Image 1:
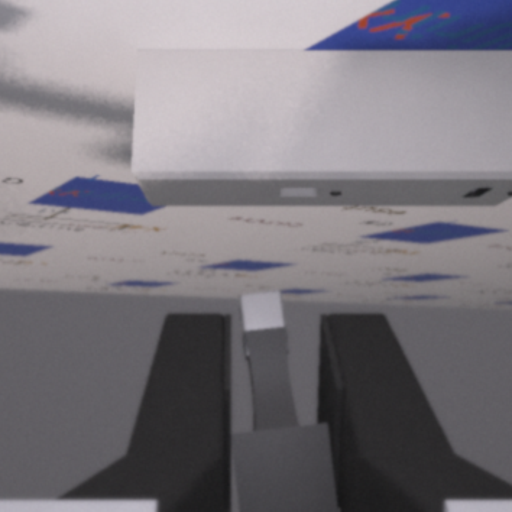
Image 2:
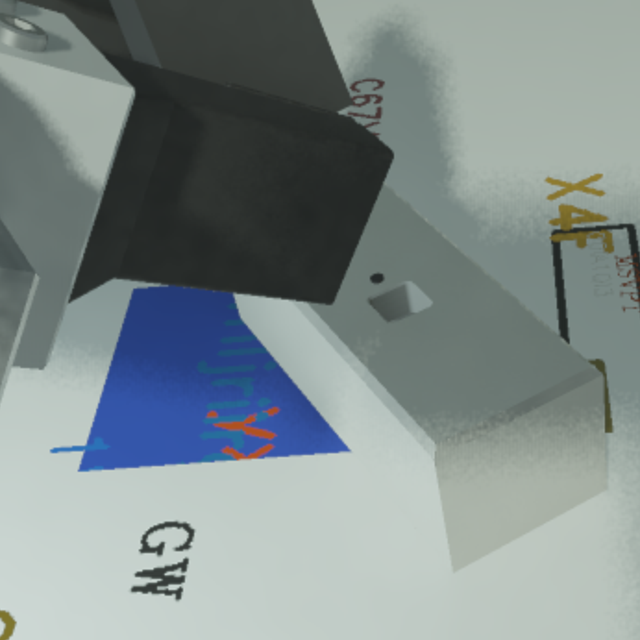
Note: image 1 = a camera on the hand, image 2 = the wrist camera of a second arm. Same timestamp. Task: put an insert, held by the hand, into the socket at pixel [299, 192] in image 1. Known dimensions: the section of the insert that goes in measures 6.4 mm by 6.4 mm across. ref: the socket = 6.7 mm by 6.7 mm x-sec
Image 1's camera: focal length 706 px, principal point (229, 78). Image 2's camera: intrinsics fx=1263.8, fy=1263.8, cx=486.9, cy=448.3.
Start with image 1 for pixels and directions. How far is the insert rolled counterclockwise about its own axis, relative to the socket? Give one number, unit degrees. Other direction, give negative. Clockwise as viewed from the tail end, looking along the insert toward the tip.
0
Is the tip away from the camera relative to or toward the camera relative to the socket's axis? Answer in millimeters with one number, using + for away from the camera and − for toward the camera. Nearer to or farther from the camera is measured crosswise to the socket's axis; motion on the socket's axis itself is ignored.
-14.5
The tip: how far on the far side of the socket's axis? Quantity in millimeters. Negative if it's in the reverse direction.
-14.5
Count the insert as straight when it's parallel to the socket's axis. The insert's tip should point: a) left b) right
b
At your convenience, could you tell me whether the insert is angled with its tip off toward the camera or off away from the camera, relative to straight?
Away
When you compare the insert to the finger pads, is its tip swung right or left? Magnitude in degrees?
left, 6°
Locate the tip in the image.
(259, 296)
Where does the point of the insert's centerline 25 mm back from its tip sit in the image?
(281, 485)
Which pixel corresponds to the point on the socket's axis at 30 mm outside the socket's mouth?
(306, 373)
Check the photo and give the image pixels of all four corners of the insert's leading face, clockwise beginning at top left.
(238, 294), (281, 290), (279, 298), (238, 302)
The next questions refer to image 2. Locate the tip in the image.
(311, 255)
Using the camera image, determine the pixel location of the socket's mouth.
(399, 301)
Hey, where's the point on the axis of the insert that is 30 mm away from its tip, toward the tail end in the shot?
(219, 24)
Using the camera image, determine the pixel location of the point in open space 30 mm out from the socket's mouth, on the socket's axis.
(365, 108)
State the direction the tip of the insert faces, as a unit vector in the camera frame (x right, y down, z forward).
[0.23, 0.71, 0.66]
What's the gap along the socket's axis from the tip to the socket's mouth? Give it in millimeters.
18.8 mm
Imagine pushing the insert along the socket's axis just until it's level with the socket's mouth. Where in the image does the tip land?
(338, 372)
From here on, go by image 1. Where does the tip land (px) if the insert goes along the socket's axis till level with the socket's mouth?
(257, 174)
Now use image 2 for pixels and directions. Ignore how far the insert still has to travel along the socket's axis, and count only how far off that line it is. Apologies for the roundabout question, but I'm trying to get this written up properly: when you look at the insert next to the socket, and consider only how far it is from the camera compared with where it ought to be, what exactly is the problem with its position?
It's too close to the camera
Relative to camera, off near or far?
Near
